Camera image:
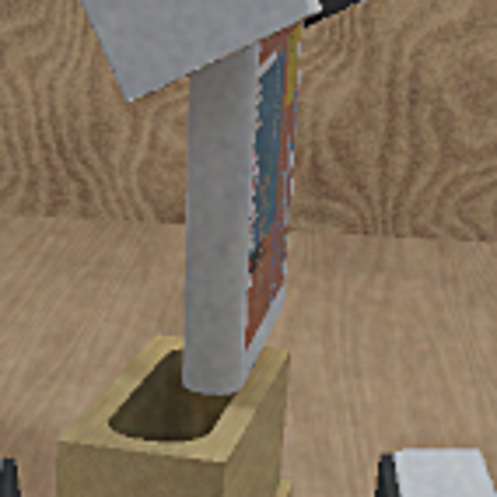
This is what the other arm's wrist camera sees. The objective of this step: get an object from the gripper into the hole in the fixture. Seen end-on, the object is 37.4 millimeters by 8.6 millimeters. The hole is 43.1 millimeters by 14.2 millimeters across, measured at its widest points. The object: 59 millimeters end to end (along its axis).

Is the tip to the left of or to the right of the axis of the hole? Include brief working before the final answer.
Tip at (236, 342), hole at (186, 390)
Gap along the axis ≈ 3.9 mm
Pushed straight in, it lands at (234, 366)
Its miss has a component of 46.9 px to the right
Scale that way ≈ 6.72 px/mm
Offset = 46.9 / 6.72 = 7.0 mm
Answer: Right
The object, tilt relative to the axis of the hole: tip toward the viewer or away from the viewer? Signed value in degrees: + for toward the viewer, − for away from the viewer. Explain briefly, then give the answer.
If it were straight, the object would be seen about 73° from end-on
It's seen about 66° from end-on
Its upper end leans 73 - 66 = 7° toward the viewer, so its tip points away from the viewer
Answer: -7
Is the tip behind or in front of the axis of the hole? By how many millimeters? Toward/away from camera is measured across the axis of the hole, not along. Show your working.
Tip at (236, 342), hole at (186, 390)
Gap along the axis ≈ 3.9 mm
Pushed straight in, it lands at (234, 366)
Its miss has a component of 25.8 px away from the viewer
Scale that way ≈ 2.11 px/mm
Offset = 25.8 / 2.11 = 12.2 mm
Answer: 12.2 mm behind
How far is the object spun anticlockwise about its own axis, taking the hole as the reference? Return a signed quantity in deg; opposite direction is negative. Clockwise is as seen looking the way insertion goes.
-1
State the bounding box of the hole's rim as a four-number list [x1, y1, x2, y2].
[108, 347, 254, 442]
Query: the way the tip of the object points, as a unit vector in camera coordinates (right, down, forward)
[-0.01, 0.84, 0.54]
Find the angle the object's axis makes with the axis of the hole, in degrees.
8
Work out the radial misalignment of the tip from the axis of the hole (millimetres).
14.1
